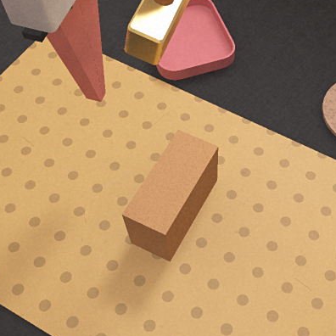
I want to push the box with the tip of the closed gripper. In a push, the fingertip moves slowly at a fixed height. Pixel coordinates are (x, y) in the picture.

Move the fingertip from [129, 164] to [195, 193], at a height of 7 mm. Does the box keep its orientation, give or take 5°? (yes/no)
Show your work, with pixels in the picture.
In the picture, it goes mostly right.
The center of mass is at [174, 195]. Projected to the push's height, it's at [175, 207].
The push's line passes above the center of mass.
Pushing right, above the center of mass, turns it clockwise.
Answer: no
